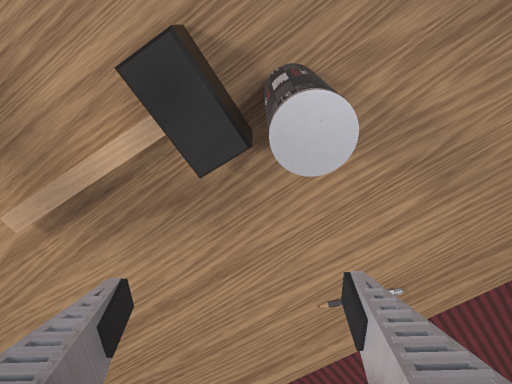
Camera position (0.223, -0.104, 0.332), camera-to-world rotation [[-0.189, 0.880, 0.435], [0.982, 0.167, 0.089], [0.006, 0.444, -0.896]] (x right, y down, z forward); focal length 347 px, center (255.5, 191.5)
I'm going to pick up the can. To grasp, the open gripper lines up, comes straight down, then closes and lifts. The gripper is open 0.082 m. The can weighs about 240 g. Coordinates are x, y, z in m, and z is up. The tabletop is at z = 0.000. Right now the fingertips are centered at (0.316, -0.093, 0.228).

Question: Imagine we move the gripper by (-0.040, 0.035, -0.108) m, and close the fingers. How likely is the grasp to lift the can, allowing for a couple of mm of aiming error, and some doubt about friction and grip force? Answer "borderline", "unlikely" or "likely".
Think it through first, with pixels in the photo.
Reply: Open fingertips: (243, 131) and (374, 126)
Their height above the table: 0.120 m
Way in: clear.
The fingers overlap it by 0.014 m from their tips.
Width at the pads: 0.052 m
Once gripped, the pads press on it head-on.
Weight: about 240 g
Center of mass: (300, 109), 0.000 m horizontally from the middle of where it's gripped
The pads can hold that.
Answer: likely
